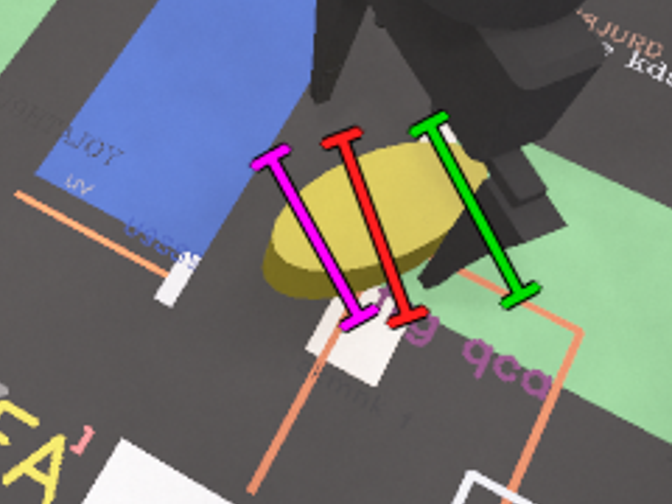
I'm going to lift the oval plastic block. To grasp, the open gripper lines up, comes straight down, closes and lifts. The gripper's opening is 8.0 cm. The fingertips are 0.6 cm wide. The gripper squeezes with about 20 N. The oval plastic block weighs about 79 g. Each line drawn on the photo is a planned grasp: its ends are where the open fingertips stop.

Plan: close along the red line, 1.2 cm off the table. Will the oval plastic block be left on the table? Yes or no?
No
